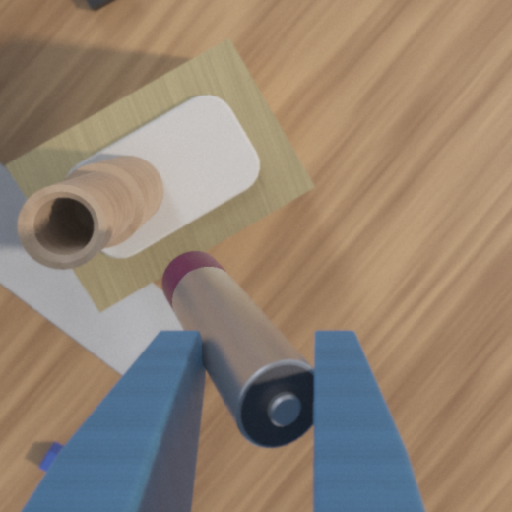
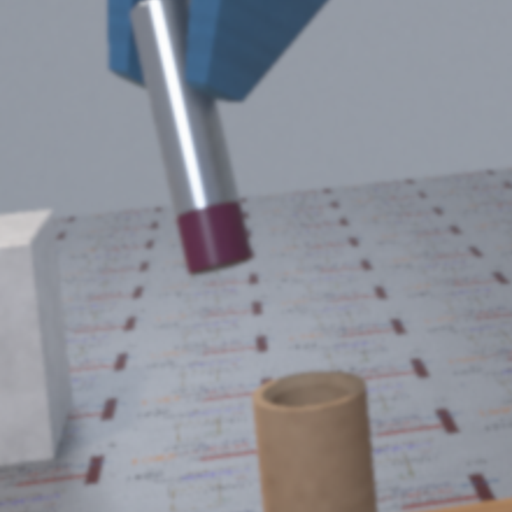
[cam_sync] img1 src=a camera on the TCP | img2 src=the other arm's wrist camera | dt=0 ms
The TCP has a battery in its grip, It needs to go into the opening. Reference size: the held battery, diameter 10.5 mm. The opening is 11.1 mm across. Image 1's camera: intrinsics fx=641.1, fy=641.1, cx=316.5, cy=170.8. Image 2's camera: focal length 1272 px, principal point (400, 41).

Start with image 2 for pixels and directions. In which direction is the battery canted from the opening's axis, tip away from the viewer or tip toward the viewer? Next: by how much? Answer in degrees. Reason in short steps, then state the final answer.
If it were straight, the battery would be seen about 77° from end-on
It's seen about 94° from end-on
Its back end leans 94 - 77 = 17° away from the viewer, so its tip points toward the viewer
Answer: 17° toward
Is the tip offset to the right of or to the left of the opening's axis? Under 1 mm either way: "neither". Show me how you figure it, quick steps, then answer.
Tip at (221, 267), opening at (309, 389)
Gap along the axis ≈ 13.3 mm
Pushed straight in, it lands at (229, 350)
Its miss has a component of 75.7 px to the left
Scale that way ≈ 6.75 px/mm
Offset = 75.7 / 6.75 = 11.2 mm
Answer: Left
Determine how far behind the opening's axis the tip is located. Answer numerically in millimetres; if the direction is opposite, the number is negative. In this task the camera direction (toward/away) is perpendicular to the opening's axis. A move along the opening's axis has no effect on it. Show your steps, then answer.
Image 2: tip at (221, 267), opening at (309, 389)
Image 1: tip at (192, 279), opening at (62, 227)
Let g be the gap along the axis, d the offset away from image 2's camera, and s the offset to the right in image 2
s ≈ -11.2 mm
In image 2 it looks 20.0 mm out along the axis: 0.95 g + 0.32 d + 0.01 s = 20.0
In image 1 it looks 18.7 mm across the axis (down is positive): 0.94 d + 0.33 s = 18.7
Solving: g = 13.1 mm, d = 23.8 mm
Answer: 23.8
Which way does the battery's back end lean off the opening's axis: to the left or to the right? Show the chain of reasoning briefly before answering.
Tip at (221, 267)
30 mm back along its center line: (179, 86)
If it were straight, that would be at (202, 78)
The difference has a component of 25.7 px to the left
At about 6.37 px/mm, that's 25.7 / 6.37 = 4.0 mm
Its back end leans asin(4.0 / 30) = 8° that way, so its tip points to the right
Answer: Left
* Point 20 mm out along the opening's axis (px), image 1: (24, 248)
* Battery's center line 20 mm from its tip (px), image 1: (223, 323)
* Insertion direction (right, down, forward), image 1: [-0.10, -0.08, 0.99]
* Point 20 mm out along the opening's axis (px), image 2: (296, 249)
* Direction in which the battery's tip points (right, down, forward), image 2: [0.25, 0.94, -0.21]
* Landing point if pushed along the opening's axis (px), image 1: (198, 262)
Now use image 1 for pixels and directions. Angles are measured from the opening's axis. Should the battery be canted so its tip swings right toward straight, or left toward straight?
Right
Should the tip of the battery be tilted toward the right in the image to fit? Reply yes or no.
yes
